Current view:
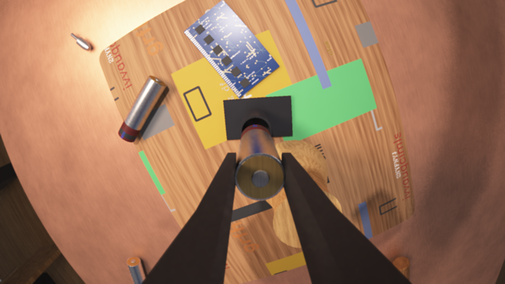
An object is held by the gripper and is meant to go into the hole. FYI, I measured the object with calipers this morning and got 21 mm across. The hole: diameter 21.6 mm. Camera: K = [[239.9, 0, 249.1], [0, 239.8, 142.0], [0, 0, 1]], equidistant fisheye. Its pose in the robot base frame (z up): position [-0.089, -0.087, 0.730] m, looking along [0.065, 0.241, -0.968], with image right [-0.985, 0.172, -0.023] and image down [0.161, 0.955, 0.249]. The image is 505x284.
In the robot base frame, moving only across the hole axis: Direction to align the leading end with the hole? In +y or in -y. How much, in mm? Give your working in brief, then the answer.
Move right ≈ 0.1 mm, along [-0.99, 0.17, 0.00]
Move down in the image ≈ -1.9 mm, along [0.17, 0.99, 0.00]
y: 0.1 × 0.17 + -1.9 × 0.99 = -1.9 mm
So: -y, 1.9 mm

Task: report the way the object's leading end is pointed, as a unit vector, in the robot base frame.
[0.03, 0.01, -1.00]

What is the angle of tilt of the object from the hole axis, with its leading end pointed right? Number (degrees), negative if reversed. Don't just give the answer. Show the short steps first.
Leading end at [255, 139]
50 mm back along its center line: [258, 162]
If it were straight, that would be at [256, 164]
The difference has a component of 2.4 px right
At about 2.07 px/mm, that's 2.4 / 2.07 = 1.2 mm
Its rear end leans asin(1.2 / 50) = 1° that way, so its leading end points left
So: -1

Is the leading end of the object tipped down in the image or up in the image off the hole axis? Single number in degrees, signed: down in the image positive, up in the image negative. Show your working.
Leading end at [255, 139]
50 mm back along its center line: [258, 162]
If it were straight, that would be at [256, 164]
The difference has a component of 1.5 px up in the image
At about 1.95 px/mm, that's 1.5 / 1.95 = 0.8 mm
Its rear end leans asin(0.8 / 50) = 1° that way, so its leading end points down in the image
So: 1

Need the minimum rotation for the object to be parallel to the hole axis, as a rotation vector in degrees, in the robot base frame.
[-1, 1, 0]

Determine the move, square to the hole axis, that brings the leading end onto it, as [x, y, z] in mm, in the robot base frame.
[-0.4, -1.9, 0.0]

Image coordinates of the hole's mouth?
[255, 131]

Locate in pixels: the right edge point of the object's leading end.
[271, 139]

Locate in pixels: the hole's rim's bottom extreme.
[255, 145]

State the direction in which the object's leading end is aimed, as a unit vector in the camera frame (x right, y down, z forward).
[0.00, -0.23, 0.97]

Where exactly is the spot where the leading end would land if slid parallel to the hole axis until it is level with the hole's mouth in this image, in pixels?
[255, 134]
